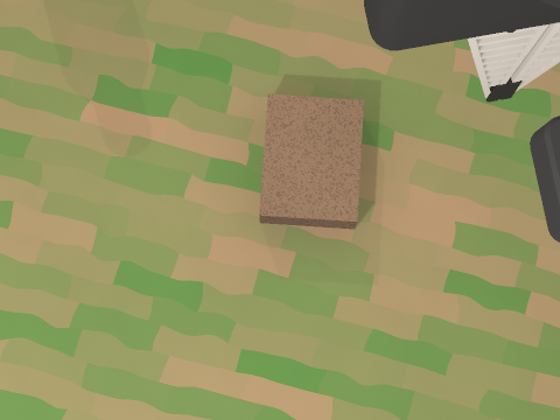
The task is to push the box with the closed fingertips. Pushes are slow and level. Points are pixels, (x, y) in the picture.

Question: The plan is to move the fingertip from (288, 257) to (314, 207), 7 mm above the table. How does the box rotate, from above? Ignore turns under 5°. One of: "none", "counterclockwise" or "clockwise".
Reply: counterclockwise
